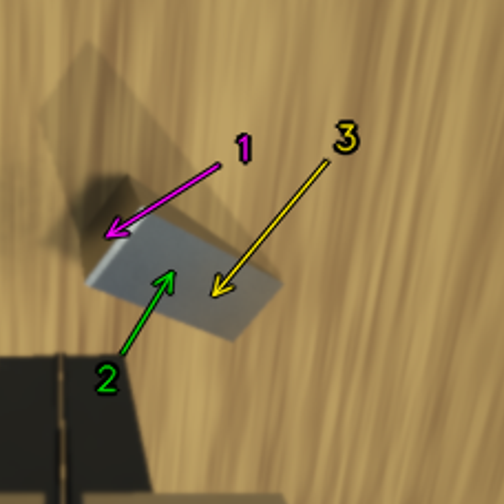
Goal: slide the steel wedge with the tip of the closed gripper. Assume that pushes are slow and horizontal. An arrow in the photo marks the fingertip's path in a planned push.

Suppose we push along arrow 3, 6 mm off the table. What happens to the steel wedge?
It slides, and turns clockwise by about 40° (seen from above).
